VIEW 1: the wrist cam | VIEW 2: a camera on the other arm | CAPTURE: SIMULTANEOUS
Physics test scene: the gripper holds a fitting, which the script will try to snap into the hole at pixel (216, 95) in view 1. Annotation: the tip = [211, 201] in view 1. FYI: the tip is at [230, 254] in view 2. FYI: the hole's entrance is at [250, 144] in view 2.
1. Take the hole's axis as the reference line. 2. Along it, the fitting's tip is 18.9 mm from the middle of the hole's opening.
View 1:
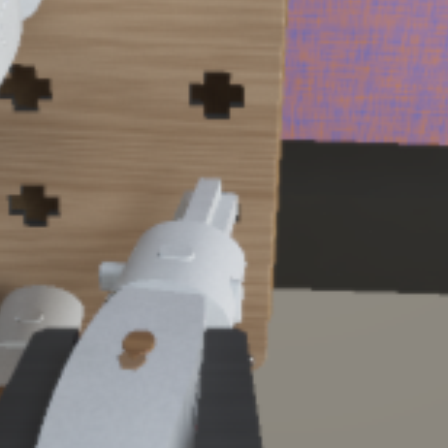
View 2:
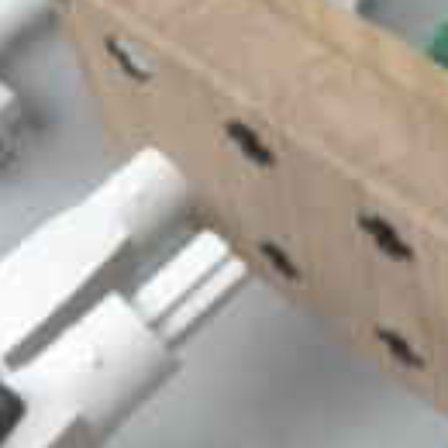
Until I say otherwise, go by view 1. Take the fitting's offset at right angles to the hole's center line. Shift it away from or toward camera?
Toward
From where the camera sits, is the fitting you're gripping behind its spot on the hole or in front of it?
Behind
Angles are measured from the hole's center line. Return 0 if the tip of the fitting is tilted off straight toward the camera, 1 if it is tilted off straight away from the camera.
1
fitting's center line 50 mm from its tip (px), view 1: [138, 398]
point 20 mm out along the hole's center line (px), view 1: [210, 151]
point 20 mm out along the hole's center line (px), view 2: [172, 219]
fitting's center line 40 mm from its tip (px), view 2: [50, 420]
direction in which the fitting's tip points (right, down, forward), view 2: [0.72, -0.66, 0.22]
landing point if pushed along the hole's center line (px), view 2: [303, 180]
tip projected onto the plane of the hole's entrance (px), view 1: [216, 144]
